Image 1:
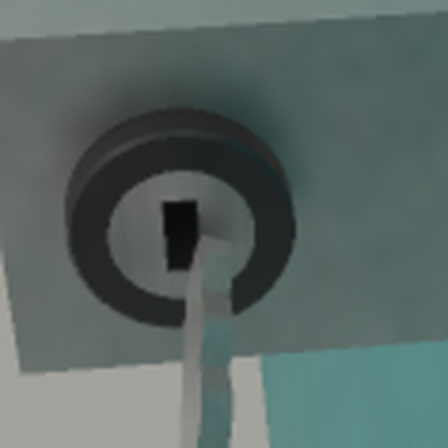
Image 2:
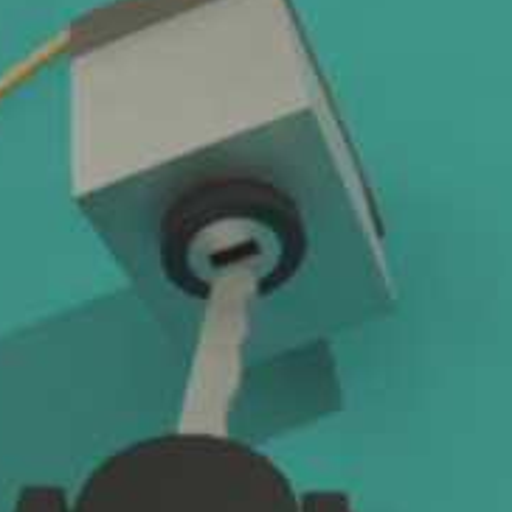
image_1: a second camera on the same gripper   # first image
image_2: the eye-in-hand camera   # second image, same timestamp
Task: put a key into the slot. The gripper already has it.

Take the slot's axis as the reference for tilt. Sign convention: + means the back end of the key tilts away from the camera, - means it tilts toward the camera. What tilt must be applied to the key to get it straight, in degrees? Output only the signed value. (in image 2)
+3
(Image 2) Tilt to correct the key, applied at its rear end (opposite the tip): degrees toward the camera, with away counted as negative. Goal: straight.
-3°
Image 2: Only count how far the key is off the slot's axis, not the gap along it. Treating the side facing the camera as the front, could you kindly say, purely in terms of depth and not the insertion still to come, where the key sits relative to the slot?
Behind it
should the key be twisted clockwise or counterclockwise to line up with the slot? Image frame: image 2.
counterclockwise
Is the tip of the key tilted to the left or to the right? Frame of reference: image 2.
The tip is tilted to the right.
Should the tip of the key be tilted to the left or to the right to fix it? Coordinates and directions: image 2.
The tip should be tilted to the left.
